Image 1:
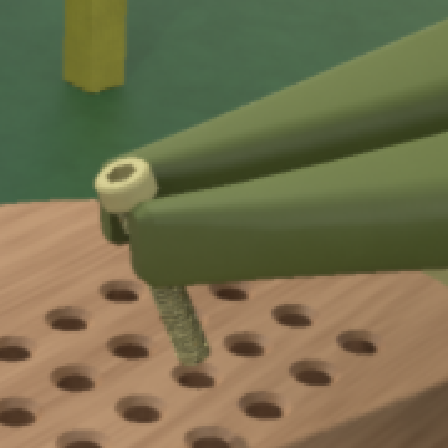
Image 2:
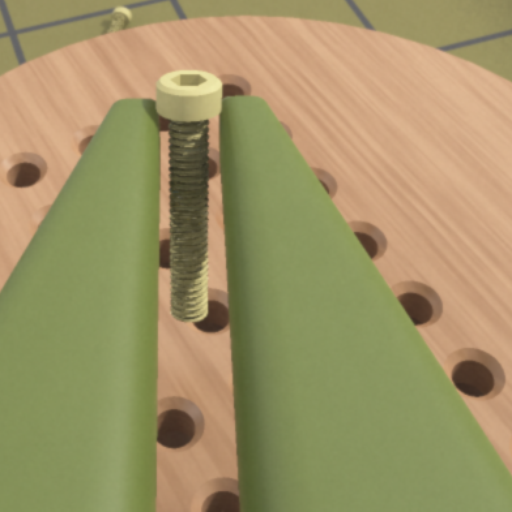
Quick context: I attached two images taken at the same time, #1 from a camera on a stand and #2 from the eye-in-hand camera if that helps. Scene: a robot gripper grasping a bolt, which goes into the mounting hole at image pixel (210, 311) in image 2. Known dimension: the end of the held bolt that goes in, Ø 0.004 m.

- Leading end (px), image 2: (189, 312)
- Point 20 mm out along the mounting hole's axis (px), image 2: (210, 193)
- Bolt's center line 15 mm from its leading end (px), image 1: (153, 253)
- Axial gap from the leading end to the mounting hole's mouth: 7 mm

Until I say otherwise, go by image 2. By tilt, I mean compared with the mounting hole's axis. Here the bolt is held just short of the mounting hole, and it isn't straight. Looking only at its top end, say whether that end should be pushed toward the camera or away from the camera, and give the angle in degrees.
Toward the camera, 22°
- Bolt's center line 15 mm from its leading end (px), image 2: (188, 183)

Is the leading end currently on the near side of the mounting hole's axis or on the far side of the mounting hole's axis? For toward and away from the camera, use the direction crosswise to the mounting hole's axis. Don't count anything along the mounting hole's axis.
Near side

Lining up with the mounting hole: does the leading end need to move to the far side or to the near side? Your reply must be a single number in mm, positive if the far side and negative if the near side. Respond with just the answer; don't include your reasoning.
5
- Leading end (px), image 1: (194, 355)
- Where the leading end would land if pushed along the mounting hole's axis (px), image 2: (189, 352)
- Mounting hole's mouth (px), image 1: (142, 408)
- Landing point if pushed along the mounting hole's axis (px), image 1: (192, 410)

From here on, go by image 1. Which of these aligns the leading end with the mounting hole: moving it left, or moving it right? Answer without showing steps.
Left

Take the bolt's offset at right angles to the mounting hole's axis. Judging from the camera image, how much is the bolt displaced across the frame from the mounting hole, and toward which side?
6 mm toward the right
